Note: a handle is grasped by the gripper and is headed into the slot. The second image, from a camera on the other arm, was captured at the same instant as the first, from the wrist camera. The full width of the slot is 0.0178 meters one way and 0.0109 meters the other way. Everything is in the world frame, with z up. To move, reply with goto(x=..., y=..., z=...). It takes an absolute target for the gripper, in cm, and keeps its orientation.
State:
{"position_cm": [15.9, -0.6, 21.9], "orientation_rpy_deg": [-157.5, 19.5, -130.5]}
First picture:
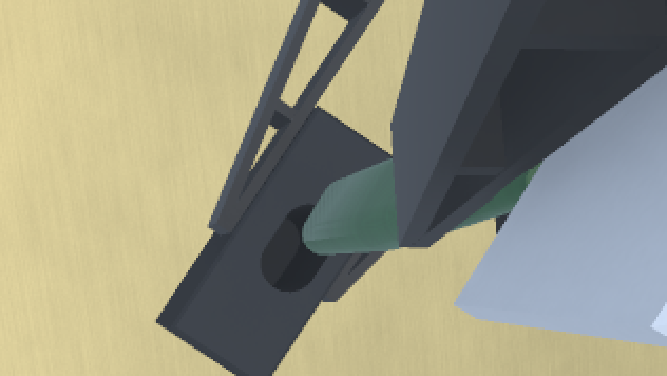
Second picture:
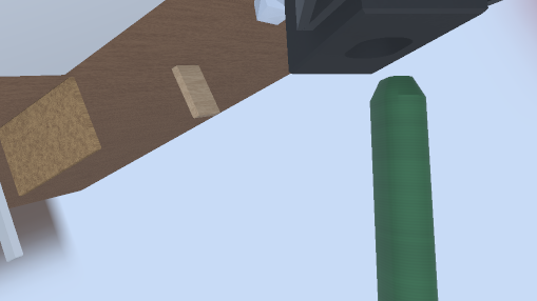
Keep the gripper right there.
goto(x=15.9, y=-0.6, z=21.9)
